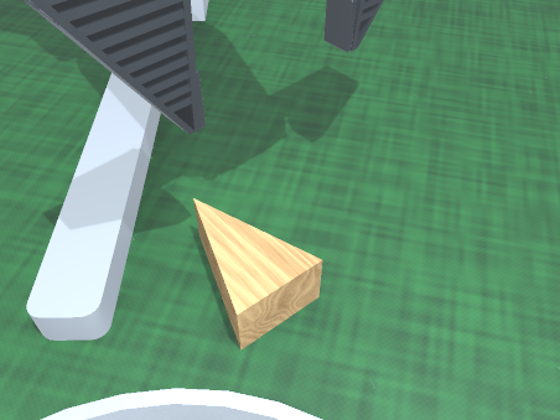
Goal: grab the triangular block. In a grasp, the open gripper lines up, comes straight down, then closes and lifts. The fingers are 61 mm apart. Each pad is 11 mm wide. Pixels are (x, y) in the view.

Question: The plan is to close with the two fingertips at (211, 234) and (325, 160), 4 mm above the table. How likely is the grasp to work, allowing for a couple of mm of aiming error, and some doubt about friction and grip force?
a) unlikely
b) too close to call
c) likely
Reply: a
